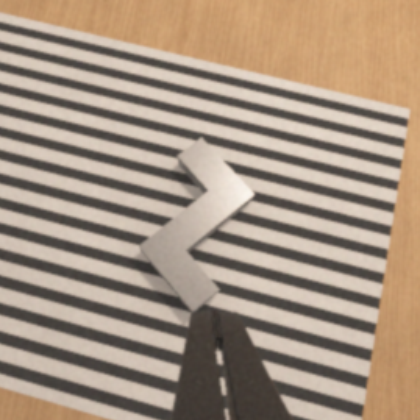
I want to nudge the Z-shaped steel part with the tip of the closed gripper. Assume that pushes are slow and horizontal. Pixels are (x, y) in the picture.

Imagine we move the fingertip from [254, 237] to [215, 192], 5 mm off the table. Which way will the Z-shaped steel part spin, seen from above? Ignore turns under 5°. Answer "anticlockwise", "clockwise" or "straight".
anticlockwise
